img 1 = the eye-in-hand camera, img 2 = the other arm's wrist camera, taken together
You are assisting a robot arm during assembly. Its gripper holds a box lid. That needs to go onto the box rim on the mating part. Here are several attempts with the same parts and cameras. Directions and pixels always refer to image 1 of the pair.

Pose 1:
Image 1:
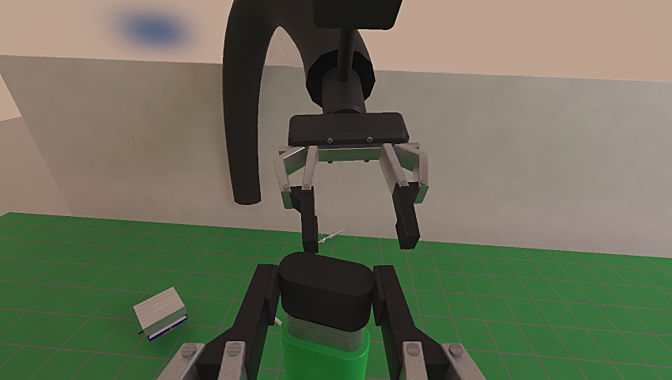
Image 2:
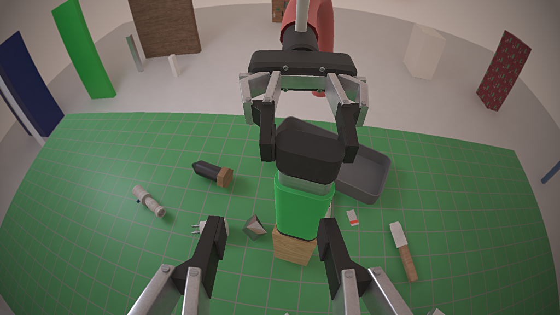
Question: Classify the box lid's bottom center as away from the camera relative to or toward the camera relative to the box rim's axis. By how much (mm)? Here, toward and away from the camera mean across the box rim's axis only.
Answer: Toward, 0.4 mm
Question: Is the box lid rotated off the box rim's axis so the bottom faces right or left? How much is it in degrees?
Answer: 0 degrees
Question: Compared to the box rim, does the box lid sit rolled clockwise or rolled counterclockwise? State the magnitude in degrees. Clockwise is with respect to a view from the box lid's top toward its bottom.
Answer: 0 degrees
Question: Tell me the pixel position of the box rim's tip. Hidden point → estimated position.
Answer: (324, 310)
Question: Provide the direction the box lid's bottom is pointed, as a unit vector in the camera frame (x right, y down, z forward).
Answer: [-0.03, 0.88, 0.48]

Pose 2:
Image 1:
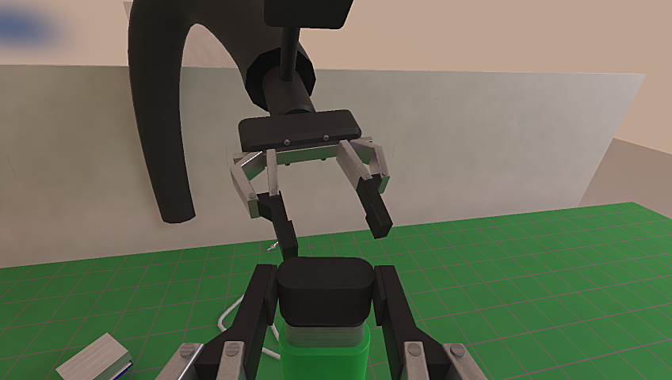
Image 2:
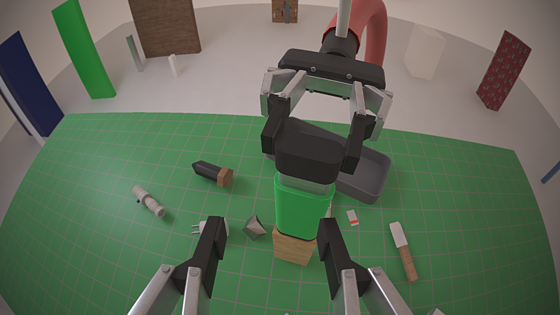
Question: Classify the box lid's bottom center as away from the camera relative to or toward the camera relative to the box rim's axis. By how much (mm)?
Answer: Away, 0.8 mm
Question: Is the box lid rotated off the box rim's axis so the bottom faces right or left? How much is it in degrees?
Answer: 0 degrees
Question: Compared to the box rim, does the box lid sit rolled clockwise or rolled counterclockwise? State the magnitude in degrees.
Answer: 0 degrees
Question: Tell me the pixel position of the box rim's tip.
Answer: (325, 312)
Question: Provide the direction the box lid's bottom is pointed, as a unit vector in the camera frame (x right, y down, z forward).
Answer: [-0.03, 0.88, 0.48]

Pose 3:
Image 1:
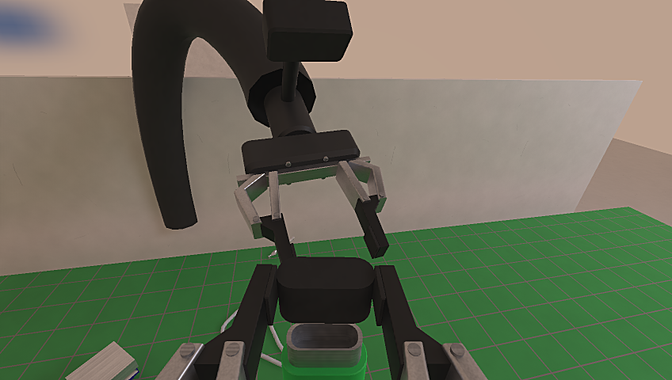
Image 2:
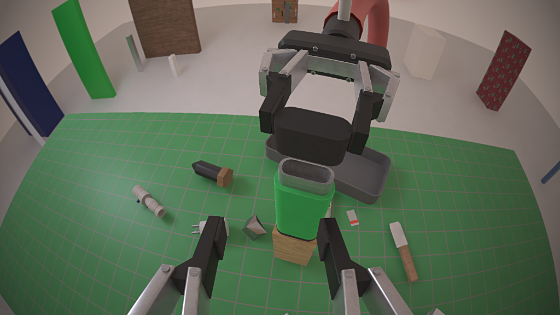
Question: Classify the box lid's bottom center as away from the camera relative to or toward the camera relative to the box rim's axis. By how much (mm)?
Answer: 0.0 mm
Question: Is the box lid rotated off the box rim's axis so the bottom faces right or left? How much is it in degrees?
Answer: 0 degrees
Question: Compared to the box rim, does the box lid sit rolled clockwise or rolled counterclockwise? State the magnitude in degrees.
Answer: 0 degrees
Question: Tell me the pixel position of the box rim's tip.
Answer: (324, 335)
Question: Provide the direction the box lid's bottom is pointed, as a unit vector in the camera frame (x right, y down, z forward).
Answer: [-0.03, 0.88, 0.48]

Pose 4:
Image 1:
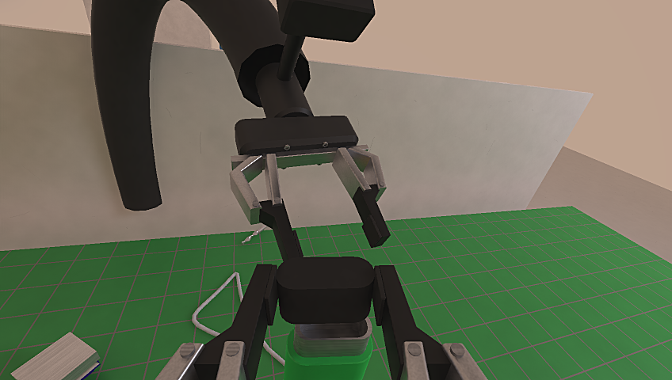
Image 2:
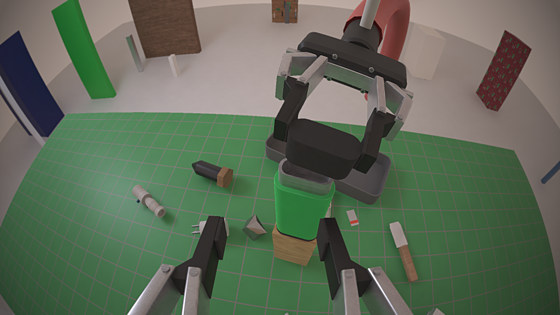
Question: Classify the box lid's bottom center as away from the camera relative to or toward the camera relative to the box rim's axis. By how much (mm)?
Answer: Toward, 1.5 mm
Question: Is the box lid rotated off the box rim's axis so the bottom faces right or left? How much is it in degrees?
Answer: Right, 6 degrees
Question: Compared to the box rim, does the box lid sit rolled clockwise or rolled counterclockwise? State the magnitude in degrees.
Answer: Clockwise, 3 degrees
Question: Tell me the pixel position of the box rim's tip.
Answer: (334, 325)
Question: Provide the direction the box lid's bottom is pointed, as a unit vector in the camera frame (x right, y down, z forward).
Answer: [-0.03, 0.88, 0.48]
